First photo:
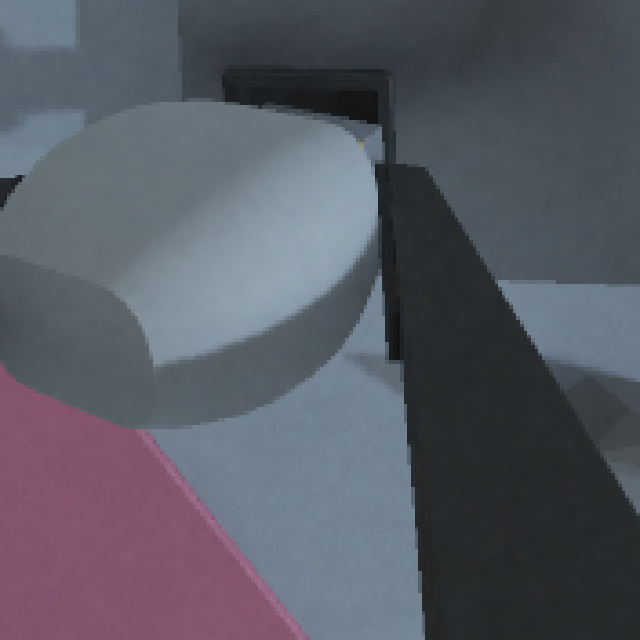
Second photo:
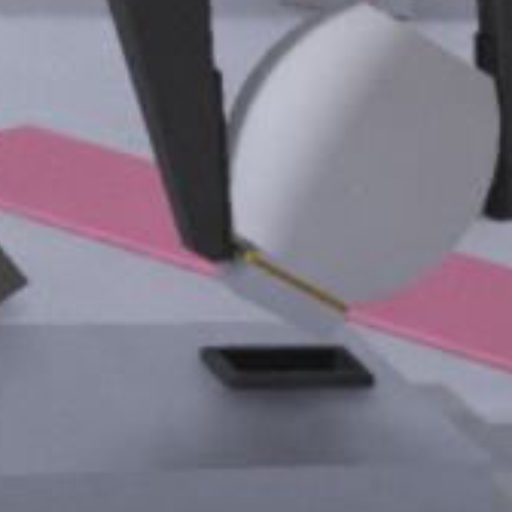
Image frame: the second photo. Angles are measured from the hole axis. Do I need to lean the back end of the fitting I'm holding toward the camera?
Yes.

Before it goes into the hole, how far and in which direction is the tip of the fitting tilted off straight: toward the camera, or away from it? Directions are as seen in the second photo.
13° toward the camera

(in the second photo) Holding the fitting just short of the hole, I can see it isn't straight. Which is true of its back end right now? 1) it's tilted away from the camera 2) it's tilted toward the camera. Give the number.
1

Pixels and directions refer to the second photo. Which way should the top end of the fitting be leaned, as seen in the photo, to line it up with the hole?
Left

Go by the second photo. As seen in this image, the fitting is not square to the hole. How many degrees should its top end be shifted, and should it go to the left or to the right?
23 degrees, to the left

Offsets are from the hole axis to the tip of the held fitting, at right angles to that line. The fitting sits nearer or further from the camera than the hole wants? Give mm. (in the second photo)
Nearer, 1.7 mm.

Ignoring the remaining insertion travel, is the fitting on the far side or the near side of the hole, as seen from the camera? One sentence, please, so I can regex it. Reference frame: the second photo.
It is on the near side.

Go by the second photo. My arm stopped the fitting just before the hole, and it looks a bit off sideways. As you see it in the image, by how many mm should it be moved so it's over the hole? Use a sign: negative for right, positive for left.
-3.0 mm

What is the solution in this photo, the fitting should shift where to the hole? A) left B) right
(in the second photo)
B

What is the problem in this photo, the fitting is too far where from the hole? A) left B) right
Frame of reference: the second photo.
A
